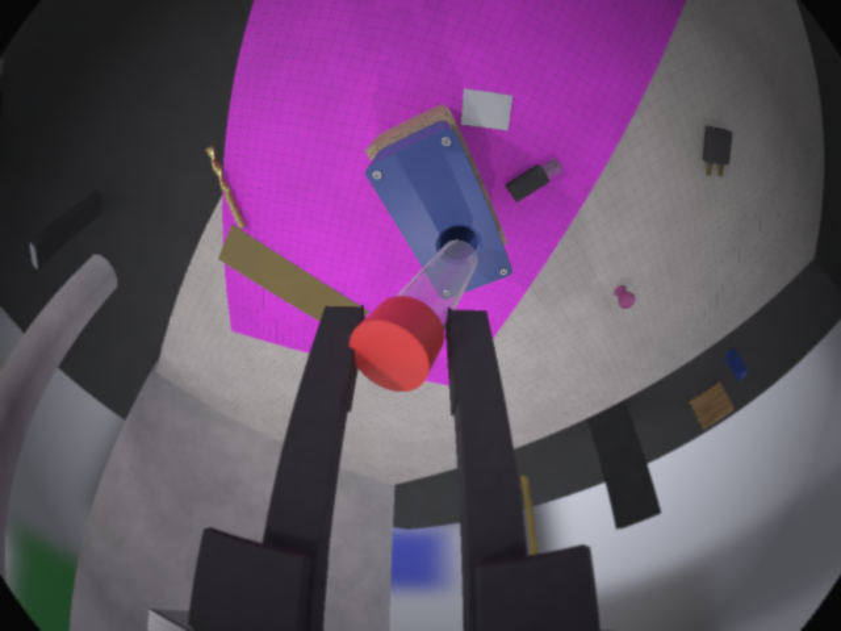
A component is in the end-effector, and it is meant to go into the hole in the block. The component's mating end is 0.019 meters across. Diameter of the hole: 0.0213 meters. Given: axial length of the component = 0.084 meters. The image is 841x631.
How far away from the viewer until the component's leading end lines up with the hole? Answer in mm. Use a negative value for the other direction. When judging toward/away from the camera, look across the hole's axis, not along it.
2.5
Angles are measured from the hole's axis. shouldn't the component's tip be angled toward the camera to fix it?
yes
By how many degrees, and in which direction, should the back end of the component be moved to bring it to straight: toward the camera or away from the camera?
16°, away from the camera
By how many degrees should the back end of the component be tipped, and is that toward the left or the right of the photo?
15°, toward the right.
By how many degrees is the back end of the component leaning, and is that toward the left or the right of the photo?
15°, toward the left.
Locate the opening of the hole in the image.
(459, 245)
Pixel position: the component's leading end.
(459, 258)
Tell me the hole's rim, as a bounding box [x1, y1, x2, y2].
[439, 227, 478, 261]
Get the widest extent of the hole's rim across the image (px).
39
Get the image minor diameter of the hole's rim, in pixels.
34
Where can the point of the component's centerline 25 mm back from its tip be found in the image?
(446, 276)
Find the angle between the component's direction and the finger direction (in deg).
22
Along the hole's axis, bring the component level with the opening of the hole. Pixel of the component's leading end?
(455, 241)
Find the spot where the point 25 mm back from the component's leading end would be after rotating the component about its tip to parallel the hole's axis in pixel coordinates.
(464, 289)
